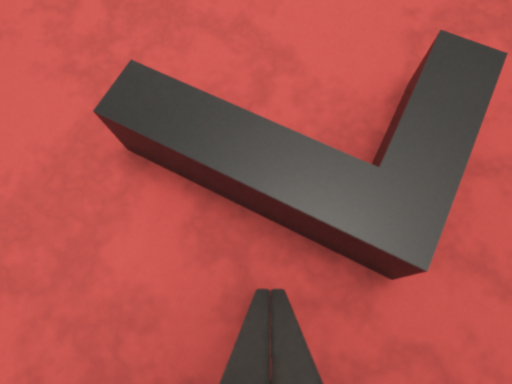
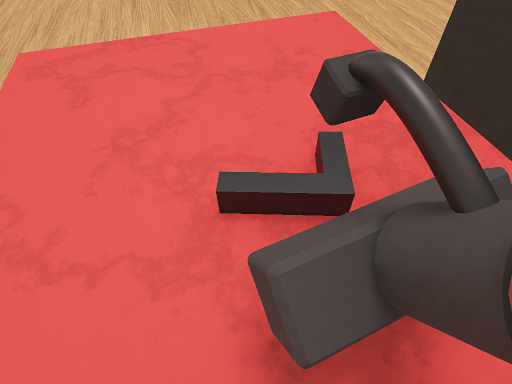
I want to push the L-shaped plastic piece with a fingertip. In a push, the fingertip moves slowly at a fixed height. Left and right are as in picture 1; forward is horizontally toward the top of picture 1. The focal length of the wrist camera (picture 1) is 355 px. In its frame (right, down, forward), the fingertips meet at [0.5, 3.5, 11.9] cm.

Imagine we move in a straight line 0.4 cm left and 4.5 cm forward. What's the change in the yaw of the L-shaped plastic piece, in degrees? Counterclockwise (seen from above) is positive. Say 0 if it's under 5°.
-15

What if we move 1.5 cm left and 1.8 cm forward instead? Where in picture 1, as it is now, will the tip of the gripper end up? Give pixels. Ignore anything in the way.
[227, 244]

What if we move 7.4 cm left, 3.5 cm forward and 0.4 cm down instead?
[74, 204]
